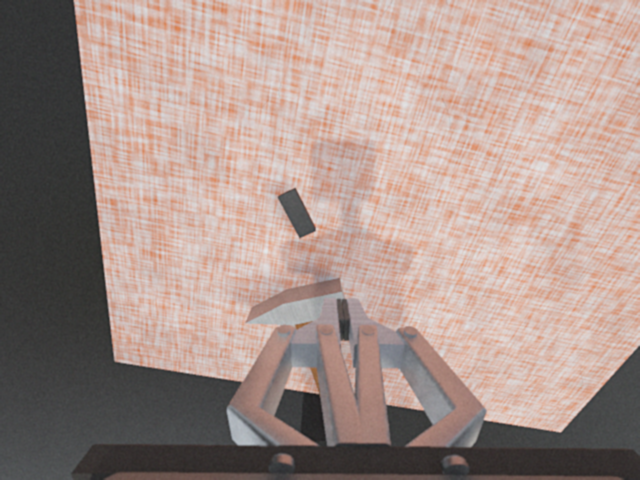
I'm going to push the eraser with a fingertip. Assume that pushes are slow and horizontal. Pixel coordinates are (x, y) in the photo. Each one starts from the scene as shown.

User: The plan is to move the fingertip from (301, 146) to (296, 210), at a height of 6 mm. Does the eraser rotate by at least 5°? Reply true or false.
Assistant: true

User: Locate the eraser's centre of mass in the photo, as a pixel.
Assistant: (297, 213)

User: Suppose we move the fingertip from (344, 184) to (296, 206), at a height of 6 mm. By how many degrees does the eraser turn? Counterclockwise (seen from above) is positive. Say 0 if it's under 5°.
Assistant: 31

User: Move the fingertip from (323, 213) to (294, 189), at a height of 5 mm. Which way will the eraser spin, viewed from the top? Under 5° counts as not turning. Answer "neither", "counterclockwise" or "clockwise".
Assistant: counterclockwise

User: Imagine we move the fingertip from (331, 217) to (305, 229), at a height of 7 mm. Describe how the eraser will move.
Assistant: It slides, and turns clockwise by about 30° (seen from above).
